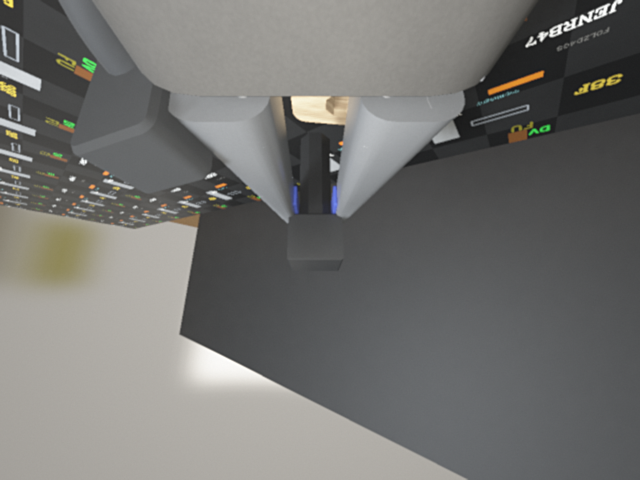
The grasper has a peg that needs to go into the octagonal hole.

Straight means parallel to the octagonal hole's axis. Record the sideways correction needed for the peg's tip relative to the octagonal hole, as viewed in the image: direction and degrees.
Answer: Right, 5°
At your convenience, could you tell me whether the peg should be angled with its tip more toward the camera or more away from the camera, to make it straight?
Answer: Toward
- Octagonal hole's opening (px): [341, 105]
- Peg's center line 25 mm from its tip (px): [315, 173]
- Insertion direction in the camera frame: [0.09, -0.98, 0.17]
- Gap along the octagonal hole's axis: 30.3 mm
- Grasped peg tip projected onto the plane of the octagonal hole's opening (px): [318, 104]
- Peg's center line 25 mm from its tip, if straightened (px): [312, 176]
